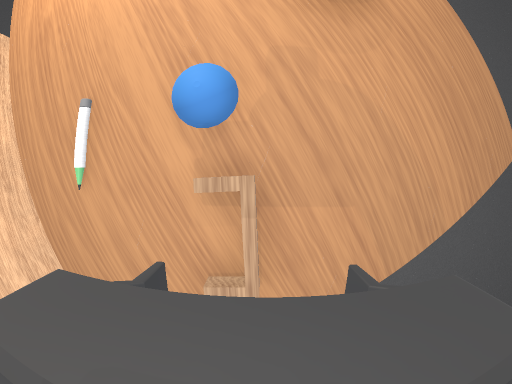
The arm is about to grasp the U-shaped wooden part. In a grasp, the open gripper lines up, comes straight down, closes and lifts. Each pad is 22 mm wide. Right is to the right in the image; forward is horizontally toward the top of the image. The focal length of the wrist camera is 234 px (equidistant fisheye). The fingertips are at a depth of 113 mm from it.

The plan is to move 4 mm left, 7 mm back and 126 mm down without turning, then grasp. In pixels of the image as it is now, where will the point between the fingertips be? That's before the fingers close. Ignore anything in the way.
[253, 235]

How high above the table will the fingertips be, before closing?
10 mm

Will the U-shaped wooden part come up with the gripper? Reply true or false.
true

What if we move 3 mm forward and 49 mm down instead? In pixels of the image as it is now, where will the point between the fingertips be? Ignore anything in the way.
[256, 249]

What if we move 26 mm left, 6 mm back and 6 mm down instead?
[210, 289]

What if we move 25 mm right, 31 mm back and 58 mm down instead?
[288, 286]

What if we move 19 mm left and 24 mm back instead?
[221, 321]

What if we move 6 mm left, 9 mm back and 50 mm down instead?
[248, 264]

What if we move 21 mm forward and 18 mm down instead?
[256, 238]

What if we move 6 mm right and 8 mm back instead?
[267, 299]

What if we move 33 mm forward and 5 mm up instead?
[256, 227]
